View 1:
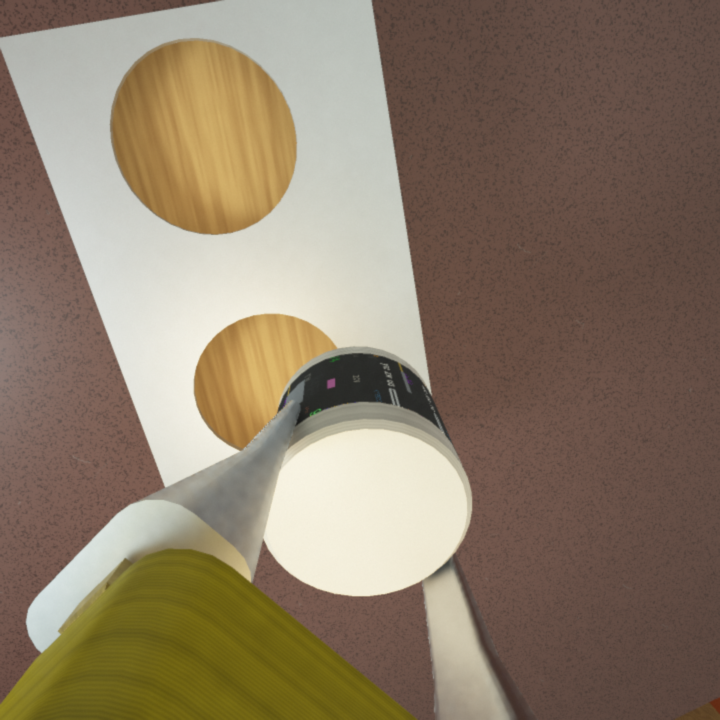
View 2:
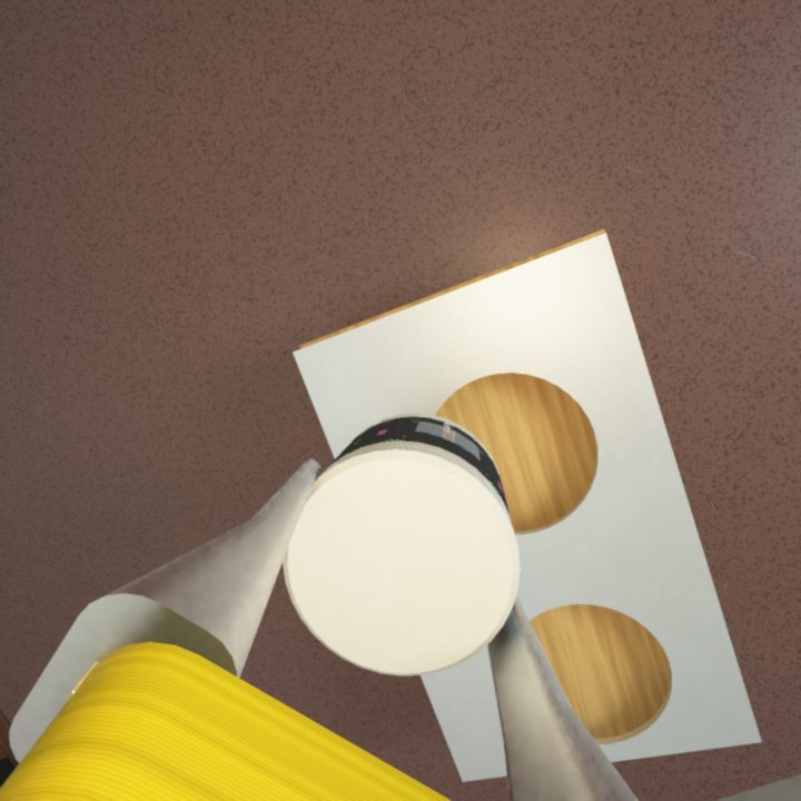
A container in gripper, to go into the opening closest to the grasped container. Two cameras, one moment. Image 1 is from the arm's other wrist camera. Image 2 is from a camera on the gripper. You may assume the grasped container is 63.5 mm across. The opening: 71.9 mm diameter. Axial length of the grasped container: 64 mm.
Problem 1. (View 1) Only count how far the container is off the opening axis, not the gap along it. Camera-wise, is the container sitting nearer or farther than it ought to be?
farther
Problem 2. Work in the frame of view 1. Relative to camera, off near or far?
Far
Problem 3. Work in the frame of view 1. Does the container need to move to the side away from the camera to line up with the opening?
No
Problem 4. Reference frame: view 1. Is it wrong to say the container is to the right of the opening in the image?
No
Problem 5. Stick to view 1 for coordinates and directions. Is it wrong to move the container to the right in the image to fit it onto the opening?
Yes
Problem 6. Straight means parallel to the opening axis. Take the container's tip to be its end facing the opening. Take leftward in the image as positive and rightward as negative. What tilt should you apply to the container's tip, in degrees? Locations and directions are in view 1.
7°
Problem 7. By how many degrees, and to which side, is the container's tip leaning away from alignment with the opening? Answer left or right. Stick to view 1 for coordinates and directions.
7 degrees, right
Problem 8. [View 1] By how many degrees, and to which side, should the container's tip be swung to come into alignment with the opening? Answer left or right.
7 degrees, left
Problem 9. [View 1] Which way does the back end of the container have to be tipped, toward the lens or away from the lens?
Toward the lens
